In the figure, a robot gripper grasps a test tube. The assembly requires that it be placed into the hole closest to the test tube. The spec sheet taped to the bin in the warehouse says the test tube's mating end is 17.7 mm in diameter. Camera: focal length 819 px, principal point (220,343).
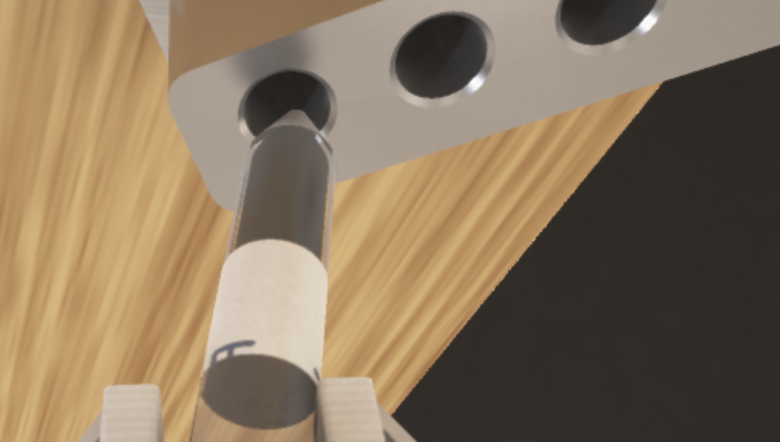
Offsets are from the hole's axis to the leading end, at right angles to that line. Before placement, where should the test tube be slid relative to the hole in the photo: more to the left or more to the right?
It should be slid more to the left.
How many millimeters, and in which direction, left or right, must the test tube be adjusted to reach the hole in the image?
1.6 mm, left
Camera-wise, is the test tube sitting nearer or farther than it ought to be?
nearer
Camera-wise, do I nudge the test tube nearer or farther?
farther
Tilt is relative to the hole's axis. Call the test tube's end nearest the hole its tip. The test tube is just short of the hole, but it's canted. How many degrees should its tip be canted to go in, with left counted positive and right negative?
+10°
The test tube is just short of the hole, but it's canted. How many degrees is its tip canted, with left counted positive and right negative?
-10°
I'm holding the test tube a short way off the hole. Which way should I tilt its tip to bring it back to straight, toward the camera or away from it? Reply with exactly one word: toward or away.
toward
